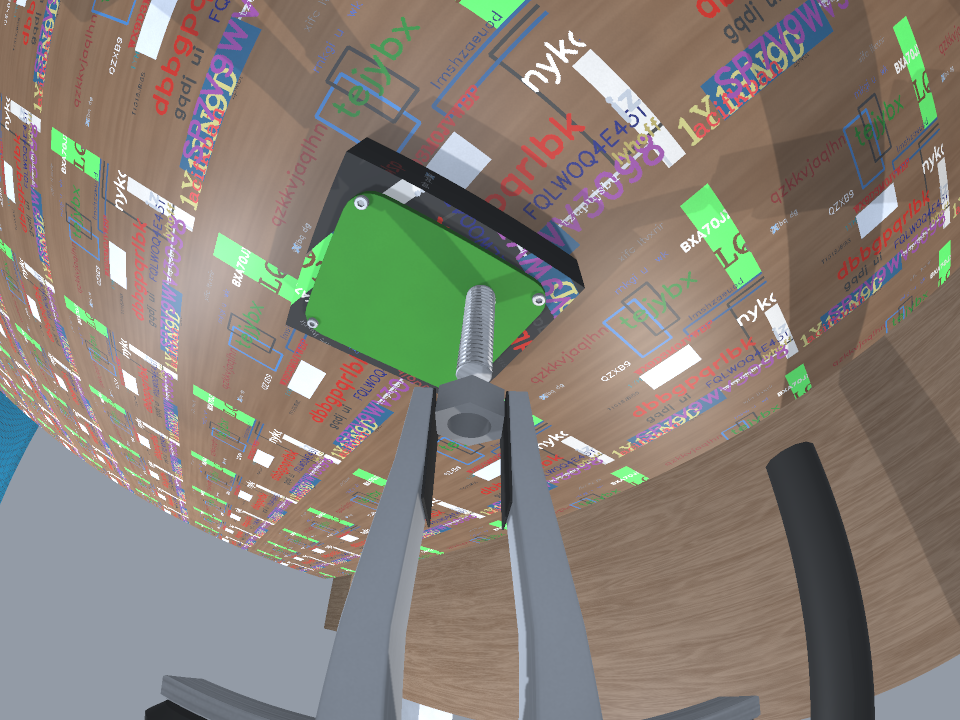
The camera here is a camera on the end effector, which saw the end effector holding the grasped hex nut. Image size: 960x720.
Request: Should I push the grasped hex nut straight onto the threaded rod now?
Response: Yes. It's lined up and straight, so slide it straight on.

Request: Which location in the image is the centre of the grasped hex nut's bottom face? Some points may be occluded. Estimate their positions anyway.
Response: [471, 398]

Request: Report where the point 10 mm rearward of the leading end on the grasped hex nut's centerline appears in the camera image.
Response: [469, 425]

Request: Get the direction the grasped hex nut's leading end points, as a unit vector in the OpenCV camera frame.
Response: [0.05, -0.71, 0.70]

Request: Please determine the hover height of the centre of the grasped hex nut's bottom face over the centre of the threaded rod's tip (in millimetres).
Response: 9.0 mm

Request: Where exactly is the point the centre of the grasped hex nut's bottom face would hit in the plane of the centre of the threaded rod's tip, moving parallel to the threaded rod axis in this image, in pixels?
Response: [473, 376]
